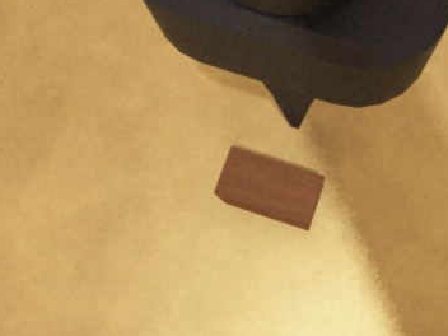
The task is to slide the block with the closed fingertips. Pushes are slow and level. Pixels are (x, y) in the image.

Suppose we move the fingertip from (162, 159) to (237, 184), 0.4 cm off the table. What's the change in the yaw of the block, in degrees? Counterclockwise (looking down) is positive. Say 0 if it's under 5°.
0
